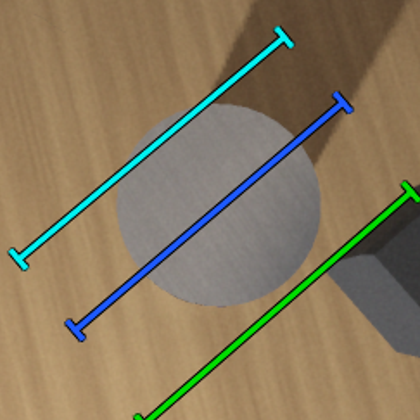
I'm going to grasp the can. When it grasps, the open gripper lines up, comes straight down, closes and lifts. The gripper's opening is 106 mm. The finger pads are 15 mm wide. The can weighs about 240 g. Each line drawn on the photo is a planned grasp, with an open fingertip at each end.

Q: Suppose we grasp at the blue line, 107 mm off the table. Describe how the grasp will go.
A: It's held firmly, and lifts cleanly.
